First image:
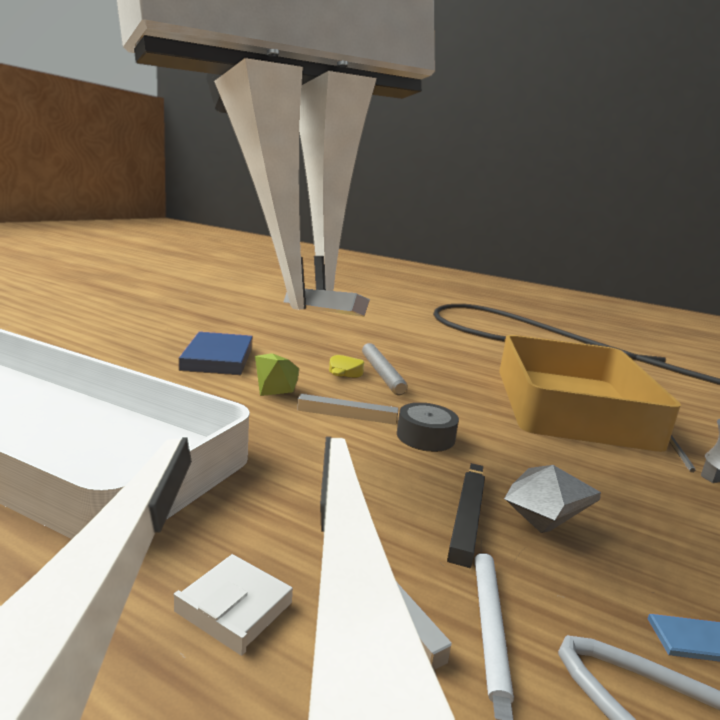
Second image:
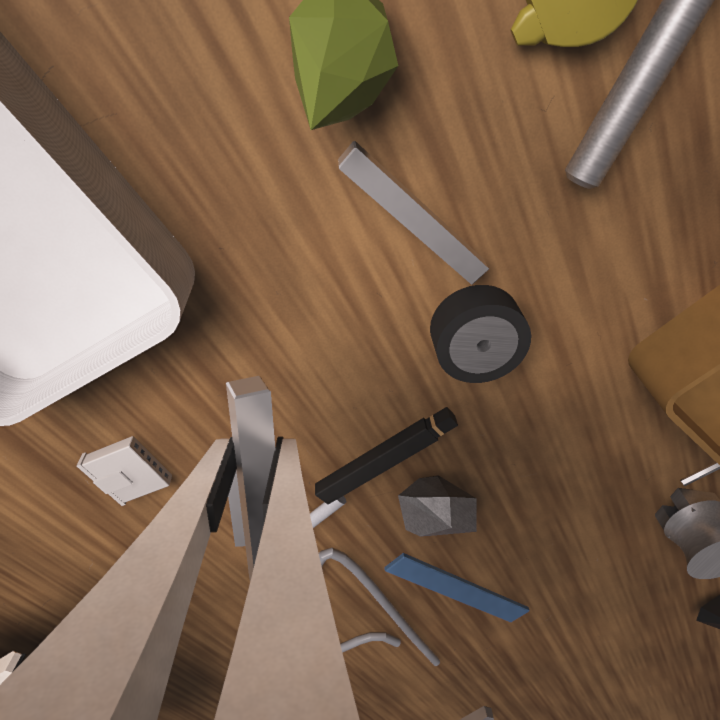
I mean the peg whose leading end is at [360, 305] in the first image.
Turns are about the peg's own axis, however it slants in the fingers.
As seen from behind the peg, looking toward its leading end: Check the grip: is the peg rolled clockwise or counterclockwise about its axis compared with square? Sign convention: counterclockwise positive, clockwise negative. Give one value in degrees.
25
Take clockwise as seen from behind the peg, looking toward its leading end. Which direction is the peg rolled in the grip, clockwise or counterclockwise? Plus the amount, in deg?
25° counterclockwise
